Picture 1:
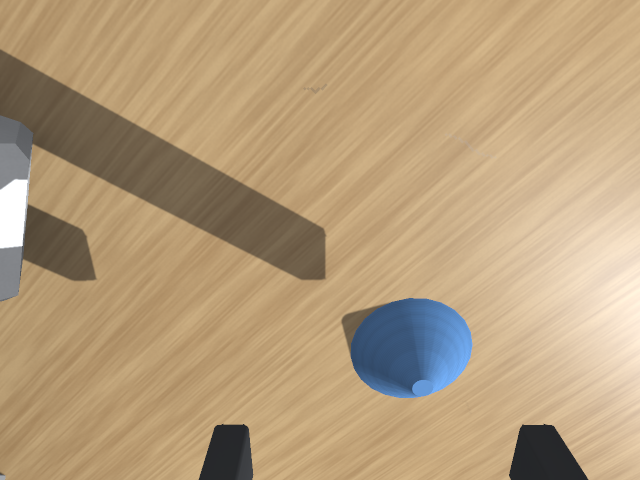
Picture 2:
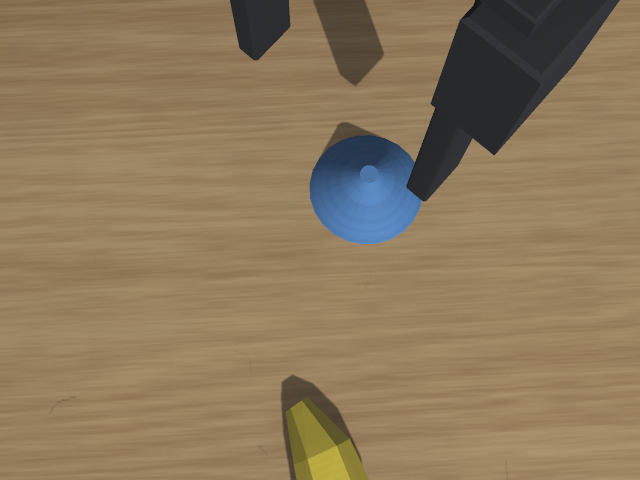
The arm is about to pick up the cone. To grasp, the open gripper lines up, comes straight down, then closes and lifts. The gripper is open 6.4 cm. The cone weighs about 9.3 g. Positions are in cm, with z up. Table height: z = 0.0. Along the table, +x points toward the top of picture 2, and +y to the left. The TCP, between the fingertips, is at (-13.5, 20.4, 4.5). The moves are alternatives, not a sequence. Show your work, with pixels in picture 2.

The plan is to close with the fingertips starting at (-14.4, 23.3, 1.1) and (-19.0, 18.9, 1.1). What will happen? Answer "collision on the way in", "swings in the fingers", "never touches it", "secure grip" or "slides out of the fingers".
Open fingertips: (263, 164) and (388, 289)
Their height above the table: 1.1 cm
Way in: clear.
Between the pads: nothing. They close 0.4 cm to the side of it.
Answer: never touches it

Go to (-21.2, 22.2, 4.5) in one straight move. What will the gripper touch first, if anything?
Path of the gripper's tip: (346, 106) to (291, 342)
Height above the table: 4.5 cm to 4.5 cm
Nothing is in the way.
Answer: Nothing
